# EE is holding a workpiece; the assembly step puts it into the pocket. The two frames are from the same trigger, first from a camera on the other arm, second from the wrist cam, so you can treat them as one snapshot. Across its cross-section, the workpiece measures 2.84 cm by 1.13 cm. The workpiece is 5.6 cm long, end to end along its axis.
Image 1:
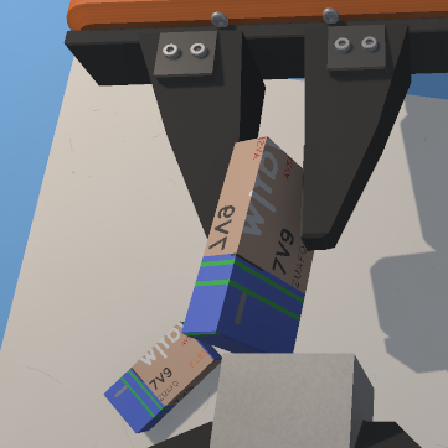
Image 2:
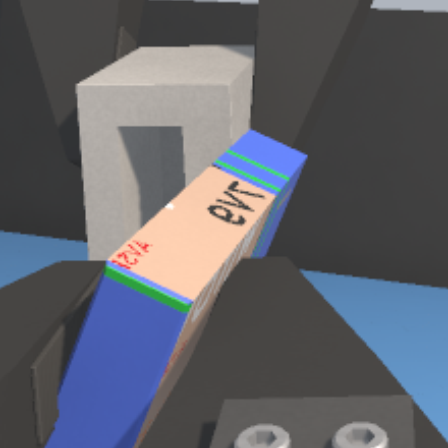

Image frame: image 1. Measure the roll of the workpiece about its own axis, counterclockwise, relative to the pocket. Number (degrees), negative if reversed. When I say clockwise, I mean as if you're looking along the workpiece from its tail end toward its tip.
-24

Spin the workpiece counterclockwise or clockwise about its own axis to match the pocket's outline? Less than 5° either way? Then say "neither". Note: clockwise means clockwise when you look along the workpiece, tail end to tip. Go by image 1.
Counterclockwise

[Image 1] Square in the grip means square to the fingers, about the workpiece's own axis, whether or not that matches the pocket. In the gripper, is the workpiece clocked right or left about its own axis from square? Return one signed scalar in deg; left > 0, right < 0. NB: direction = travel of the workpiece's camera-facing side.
24

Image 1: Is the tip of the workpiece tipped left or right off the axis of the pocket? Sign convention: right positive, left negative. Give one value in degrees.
-6

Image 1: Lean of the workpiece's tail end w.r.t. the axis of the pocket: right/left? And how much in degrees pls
6° right
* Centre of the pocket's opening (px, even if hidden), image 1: (314, 374)
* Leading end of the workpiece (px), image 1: (239, 350)
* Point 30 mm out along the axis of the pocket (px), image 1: (322, 267)
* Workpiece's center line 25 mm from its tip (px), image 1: (260, 262)
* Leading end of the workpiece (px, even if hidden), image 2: (251, 209)
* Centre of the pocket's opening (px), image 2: (154, 201)
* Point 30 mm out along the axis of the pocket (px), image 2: (95, 269)
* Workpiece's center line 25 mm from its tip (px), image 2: (202, 268)
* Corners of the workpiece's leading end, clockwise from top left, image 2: (252, 132), (304, 156), (250, 284), (200, 261)
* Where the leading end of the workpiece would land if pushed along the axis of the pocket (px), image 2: (258, 197)
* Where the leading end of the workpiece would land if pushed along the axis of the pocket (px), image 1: (236, 374)

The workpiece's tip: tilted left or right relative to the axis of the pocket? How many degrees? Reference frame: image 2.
6° right

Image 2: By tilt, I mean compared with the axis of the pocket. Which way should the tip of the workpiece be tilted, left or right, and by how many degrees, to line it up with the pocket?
Left, 6 degrees

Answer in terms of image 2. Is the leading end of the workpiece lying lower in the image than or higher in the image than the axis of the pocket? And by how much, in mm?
1.0 mm higher

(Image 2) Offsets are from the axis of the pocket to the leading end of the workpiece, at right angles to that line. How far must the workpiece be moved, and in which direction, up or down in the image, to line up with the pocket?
1.0 mm down
